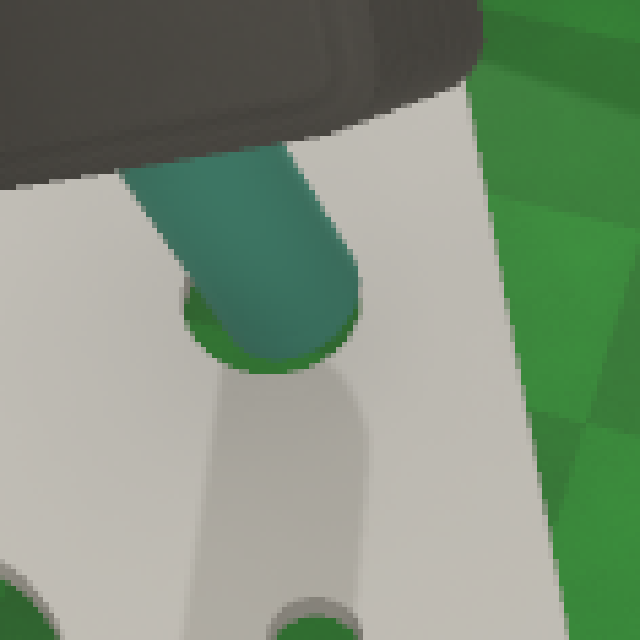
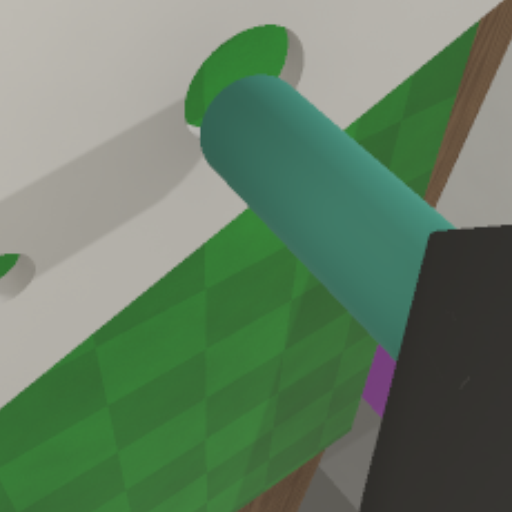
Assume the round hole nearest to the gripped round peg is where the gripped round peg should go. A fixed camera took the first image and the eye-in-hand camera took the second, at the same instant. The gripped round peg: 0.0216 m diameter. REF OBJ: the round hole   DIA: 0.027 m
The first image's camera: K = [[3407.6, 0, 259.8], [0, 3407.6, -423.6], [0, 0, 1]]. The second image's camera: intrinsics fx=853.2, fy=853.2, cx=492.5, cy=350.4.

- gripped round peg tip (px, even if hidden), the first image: [292, 297]
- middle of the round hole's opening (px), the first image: [271, 297]
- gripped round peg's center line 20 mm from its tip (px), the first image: [245, 225]
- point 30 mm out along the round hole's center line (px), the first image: [265, 174]
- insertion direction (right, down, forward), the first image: [0.03, 0.73, 0.68]
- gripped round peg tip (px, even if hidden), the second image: [251, 126]
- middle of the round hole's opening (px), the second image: [246, 86]
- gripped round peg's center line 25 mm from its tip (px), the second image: [320, 192]
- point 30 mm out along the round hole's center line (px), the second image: [348, 192]
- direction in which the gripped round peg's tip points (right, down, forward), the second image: [-0.63, -0.59, 0.51]
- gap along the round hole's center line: 5.4 mm
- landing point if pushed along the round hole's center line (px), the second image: [234, 108]
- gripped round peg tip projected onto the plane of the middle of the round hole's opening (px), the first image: [293, 319]
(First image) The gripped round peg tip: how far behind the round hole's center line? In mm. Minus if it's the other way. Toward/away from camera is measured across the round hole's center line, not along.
-4.0
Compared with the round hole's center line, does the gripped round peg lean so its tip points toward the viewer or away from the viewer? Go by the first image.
away
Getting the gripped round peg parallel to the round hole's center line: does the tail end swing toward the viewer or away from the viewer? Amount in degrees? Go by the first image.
away, 2°
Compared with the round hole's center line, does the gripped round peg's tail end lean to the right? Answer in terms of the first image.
no
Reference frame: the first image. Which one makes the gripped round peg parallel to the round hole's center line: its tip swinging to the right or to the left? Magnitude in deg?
left, 18°
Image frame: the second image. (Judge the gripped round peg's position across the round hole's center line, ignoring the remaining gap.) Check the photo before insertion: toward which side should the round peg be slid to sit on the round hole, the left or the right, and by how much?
The right, 4.6 mm
